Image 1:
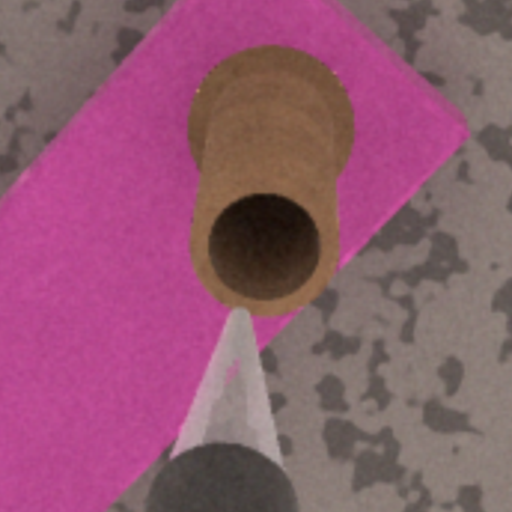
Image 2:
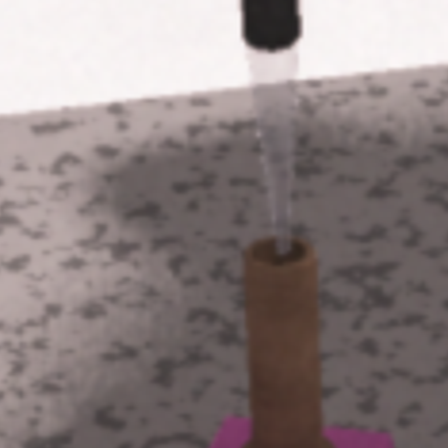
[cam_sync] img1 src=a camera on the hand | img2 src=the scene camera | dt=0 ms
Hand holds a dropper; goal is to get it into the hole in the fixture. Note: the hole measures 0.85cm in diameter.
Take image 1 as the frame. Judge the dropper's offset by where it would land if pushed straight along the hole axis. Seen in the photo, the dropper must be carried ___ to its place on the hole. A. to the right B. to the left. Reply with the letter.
A

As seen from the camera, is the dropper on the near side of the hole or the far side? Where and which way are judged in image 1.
far

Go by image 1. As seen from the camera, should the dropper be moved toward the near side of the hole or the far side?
near

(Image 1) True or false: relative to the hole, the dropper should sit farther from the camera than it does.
False
